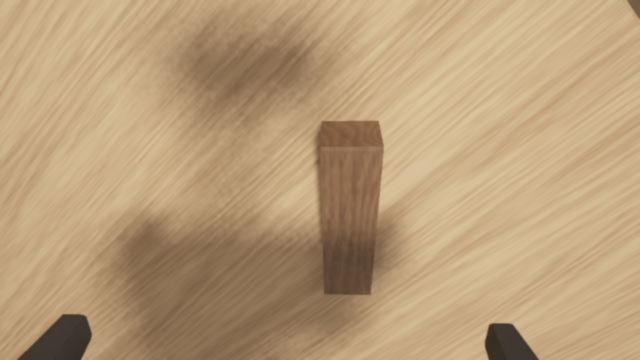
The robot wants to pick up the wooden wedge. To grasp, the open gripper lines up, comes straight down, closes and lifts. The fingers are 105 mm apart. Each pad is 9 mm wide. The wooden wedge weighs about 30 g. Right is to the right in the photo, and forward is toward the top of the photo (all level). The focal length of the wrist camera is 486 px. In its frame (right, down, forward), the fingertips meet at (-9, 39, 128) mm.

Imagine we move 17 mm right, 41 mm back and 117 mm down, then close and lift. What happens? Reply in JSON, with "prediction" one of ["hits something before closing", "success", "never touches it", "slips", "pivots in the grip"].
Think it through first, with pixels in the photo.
Open fingertips: (239, 208) and (444, 212)
Their height above the table: 12 mm
Way in: clear.
The fingers overlap it by 8 mm from their tips.
Width at the pads: 27 mm
Once gripped, the pads press on it head-on.
Weight: about 30 g
Center of mass: (349, 201), 4 mm horizontally from the middle of where it's gripped
The pads can hold that.
Answer: {"prediction": "success"}
